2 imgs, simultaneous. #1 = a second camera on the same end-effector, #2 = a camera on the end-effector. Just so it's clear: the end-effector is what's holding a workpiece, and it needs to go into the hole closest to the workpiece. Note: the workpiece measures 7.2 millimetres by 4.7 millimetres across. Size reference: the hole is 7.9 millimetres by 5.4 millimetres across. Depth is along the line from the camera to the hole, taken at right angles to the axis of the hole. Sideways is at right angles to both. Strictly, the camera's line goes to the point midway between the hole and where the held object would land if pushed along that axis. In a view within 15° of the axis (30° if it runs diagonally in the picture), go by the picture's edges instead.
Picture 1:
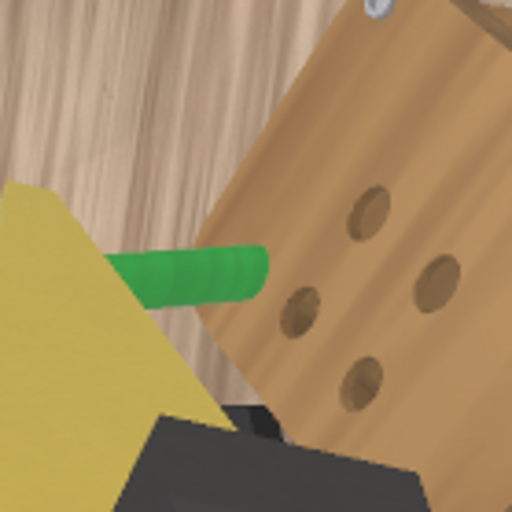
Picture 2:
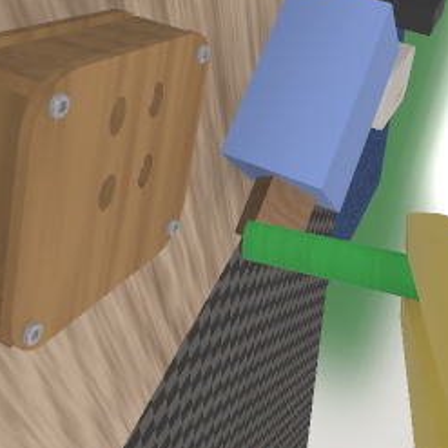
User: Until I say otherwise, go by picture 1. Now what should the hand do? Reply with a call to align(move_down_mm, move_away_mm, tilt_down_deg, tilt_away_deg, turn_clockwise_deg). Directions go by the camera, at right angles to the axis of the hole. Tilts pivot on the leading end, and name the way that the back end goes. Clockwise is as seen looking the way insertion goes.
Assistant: align(-1.3, -1.5, -9, -6, -4)

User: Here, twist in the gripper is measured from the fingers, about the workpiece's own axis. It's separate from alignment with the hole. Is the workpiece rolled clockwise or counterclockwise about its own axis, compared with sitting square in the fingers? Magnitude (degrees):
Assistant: clockwise, 4.2 degrees
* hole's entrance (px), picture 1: (435, 284)
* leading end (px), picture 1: (251, 272)
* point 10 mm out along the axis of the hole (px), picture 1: (382, 277)
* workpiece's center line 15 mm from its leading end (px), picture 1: (139, 281)
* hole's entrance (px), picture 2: (107, 193)
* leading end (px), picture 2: (248, 239)
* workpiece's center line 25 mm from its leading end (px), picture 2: (385, 271)
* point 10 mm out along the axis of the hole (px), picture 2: (150, 211)
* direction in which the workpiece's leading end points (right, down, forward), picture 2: [-0.89, -0.10, 0.44]
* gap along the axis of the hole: 30 mm
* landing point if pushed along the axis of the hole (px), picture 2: (110, 183)
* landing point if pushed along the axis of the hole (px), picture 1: (423, 293)

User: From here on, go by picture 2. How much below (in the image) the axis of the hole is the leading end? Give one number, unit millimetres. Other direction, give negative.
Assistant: -2
